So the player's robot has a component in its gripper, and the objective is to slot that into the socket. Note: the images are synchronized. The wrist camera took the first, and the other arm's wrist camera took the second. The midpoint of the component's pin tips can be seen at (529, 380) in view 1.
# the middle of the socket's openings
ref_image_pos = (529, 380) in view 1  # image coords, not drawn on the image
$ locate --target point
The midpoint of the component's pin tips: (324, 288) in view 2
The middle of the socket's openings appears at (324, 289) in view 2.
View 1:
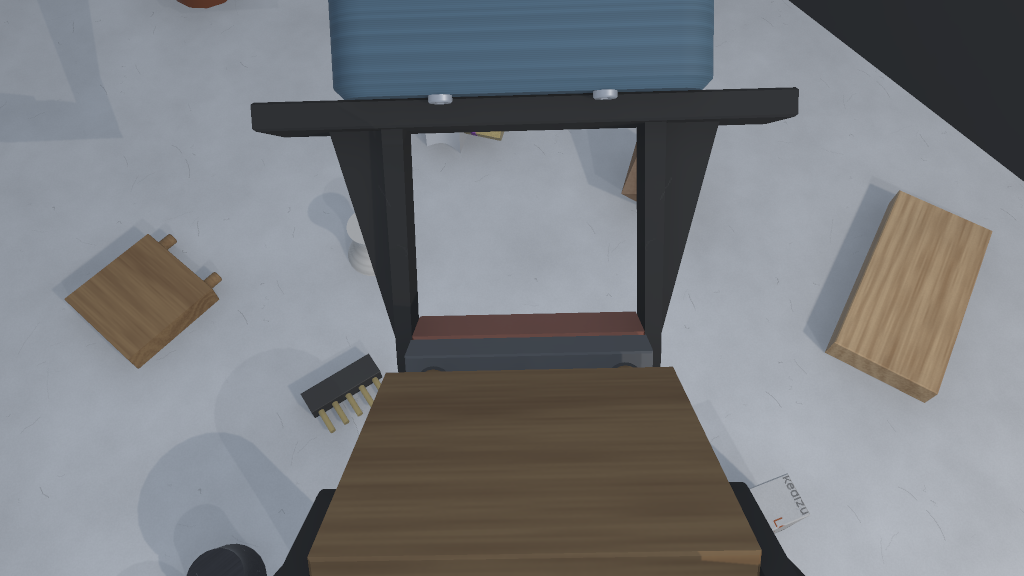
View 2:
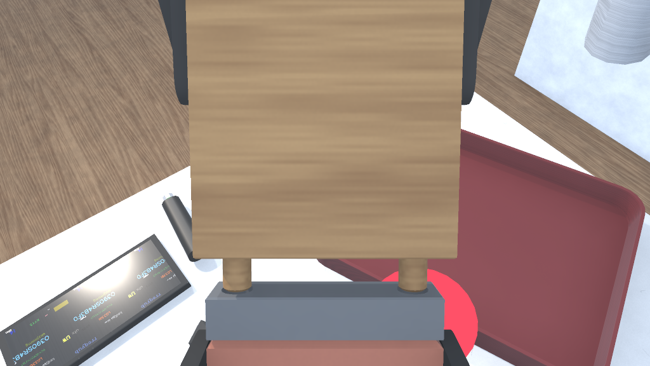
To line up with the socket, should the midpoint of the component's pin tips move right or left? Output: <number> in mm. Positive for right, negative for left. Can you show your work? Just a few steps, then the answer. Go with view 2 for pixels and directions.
Leading end at (324, 288), socket at (324, 289)
Gap along the axis ≈ 0.1 mm
Pushed straight in, it lands at (324, 289)
Its miss has a component of 0.0 px left
Scale that way ≈ 4.33 px/mm
Offset = 0.0 / 4.33 = 0.0 mm
Final answer: 0.0
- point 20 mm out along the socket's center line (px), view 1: (530, 426)
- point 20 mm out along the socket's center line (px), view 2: (324, 203)
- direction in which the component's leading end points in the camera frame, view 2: [0.00, 1.00, 0.10]
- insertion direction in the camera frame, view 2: [0.00, 1.00, 0.10]
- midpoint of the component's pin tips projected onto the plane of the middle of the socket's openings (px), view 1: (529, 380)
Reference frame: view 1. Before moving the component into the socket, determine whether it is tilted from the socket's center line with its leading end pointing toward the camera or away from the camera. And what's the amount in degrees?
0°
